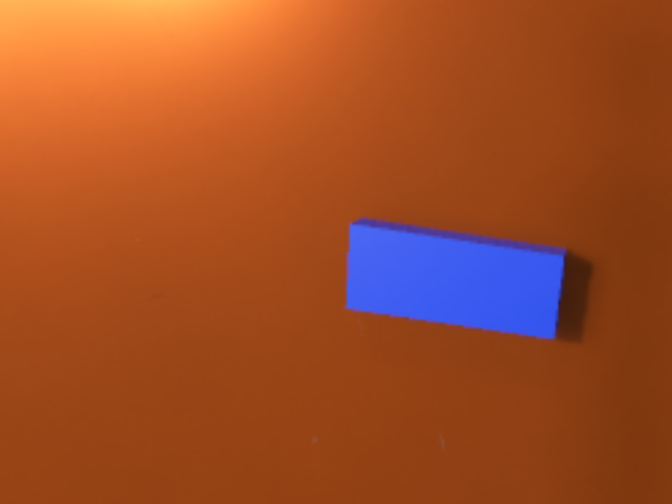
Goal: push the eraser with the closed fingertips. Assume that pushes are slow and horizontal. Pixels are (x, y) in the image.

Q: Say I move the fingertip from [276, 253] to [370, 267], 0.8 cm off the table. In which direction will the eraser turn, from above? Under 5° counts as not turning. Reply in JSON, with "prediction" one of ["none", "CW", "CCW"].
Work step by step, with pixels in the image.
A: In the image, it goes mostly right.
The center of mass is at [457, 278].
The push's line passes through the center of mass.
Pushing right, through the center of mass, slides it with almost no turn.
Answer: {"prediction": "none"}
